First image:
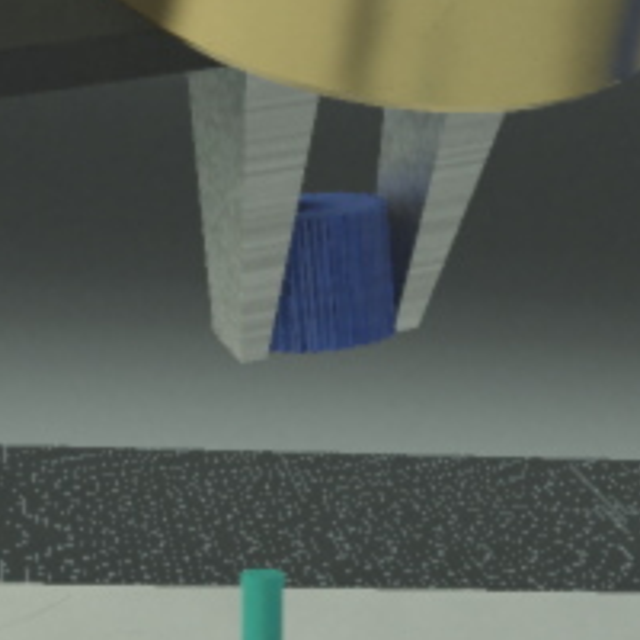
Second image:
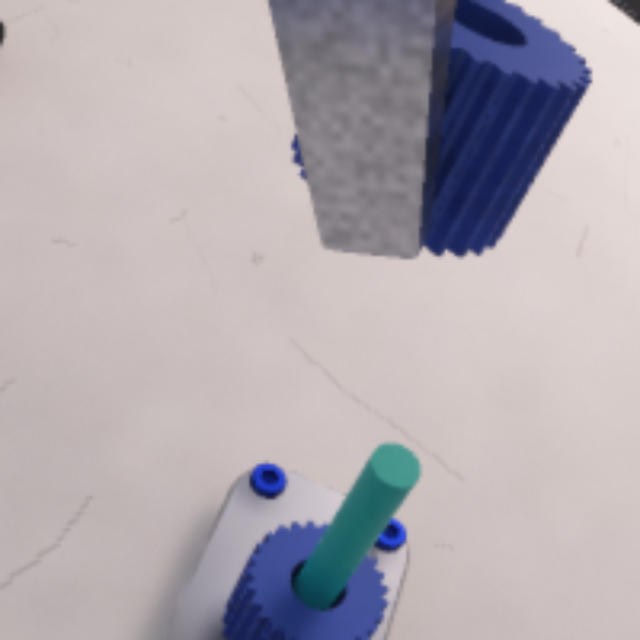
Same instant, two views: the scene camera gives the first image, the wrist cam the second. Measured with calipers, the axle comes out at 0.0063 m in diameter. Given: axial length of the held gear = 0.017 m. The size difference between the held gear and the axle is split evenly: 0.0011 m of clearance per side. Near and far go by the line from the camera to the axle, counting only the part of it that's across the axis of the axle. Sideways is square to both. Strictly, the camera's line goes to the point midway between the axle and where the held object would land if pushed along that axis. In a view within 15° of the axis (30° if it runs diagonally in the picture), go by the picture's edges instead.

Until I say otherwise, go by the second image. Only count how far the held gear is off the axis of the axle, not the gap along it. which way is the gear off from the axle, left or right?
left

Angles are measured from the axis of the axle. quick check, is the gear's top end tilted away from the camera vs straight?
yes

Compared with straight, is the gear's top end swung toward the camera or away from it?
The top end is swung away from the camera.
